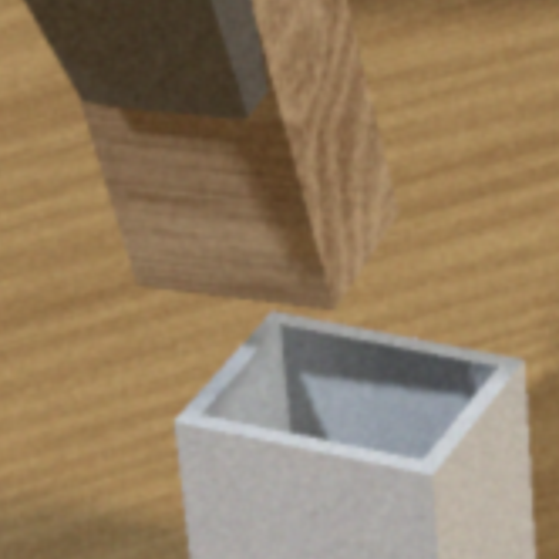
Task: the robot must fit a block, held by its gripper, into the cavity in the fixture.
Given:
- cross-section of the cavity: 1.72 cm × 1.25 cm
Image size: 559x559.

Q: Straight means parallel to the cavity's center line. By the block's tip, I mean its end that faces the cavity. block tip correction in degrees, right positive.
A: -8

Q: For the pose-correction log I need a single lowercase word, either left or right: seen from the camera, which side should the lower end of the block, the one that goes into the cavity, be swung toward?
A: left

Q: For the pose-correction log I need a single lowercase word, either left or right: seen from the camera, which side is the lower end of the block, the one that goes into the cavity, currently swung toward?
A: right

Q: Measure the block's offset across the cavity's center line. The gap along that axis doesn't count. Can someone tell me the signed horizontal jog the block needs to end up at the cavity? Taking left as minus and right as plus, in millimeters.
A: +4.8 mm

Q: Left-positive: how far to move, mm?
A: -4.8 mm

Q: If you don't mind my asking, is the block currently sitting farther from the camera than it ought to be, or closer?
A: farther

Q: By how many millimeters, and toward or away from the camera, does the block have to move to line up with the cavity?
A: 2.9 mm toward the camera.

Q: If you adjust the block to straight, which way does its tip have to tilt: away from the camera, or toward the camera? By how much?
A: Toward the camera, 6 degrees
